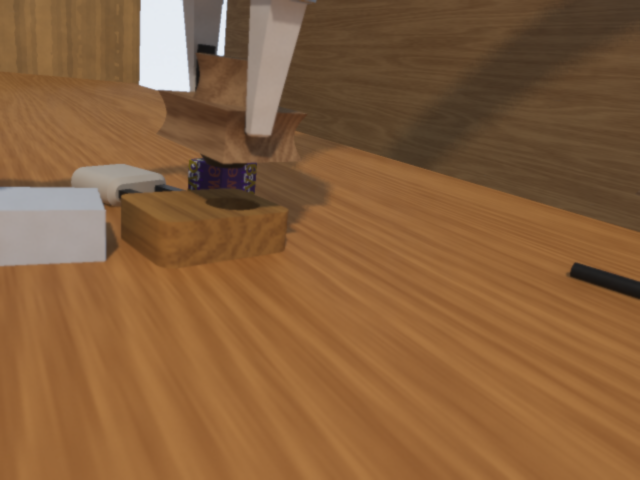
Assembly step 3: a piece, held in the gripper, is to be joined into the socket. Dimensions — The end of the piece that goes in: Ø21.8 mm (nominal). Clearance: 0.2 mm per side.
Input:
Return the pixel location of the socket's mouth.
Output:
(232, 203)

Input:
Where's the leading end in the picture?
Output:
(225, 164)

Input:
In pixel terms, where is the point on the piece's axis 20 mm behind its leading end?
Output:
(228, 115)

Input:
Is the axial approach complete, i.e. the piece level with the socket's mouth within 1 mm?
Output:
No

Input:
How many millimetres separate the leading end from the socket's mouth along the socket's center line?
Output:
15.9 mm

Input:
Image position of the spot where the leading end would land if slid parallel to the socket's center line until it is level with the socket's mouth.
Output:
(223, 201)

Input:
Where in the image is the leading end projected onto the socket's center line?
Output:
(235, 165)

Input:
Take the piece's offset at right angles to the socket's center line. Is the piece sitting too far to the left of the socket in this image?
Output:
Yes

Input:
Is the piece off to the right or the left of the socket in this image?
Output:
The left

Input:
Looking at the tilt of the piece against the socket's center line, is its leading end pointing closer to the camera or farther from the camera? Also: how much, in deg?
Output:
2° farther
